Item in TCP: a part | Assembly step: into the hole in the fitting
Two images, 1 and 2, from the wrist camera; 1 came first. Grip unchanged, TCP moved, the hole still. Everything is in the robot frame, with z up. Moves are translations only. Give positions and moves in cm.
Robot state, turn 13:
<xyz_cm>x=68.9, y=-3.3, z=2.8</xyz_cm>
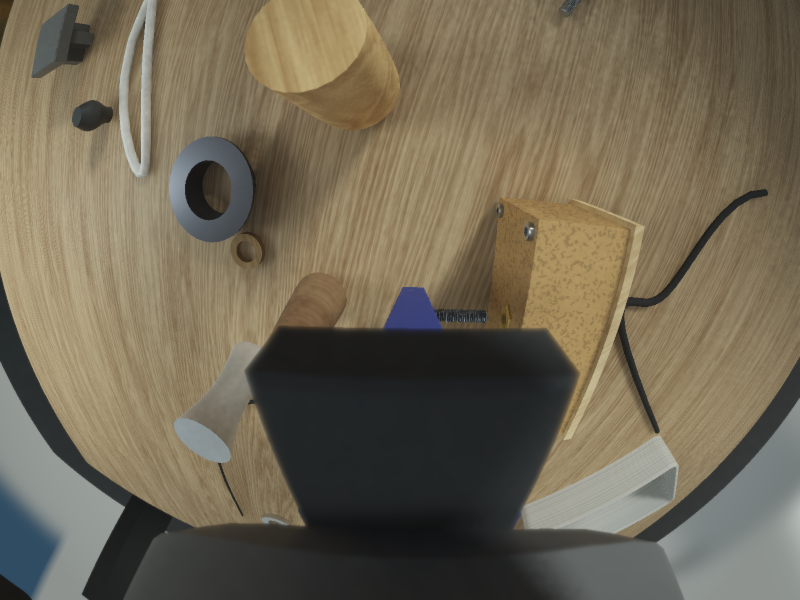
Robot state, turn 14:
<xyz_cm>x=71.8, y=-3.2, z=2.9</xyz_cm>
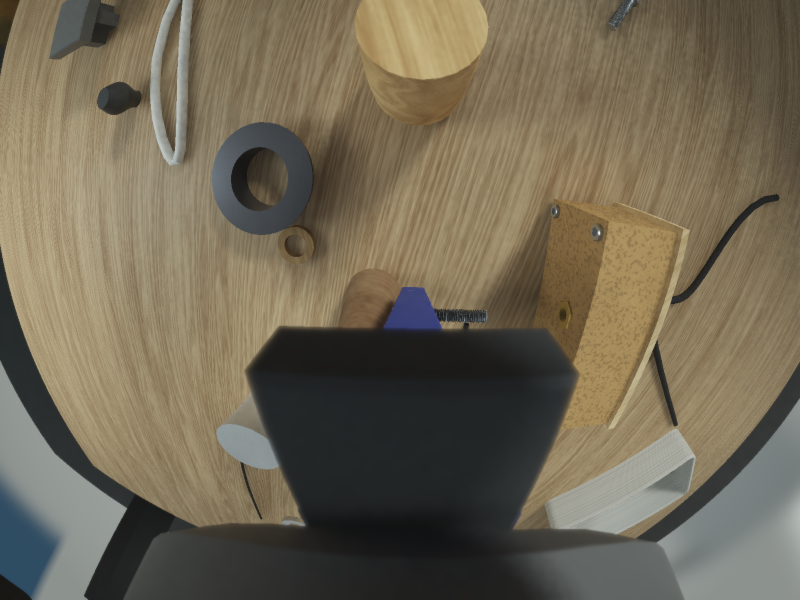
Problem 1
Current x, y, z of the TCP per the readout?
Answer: x=71.8, y=-3.2, z=2.9
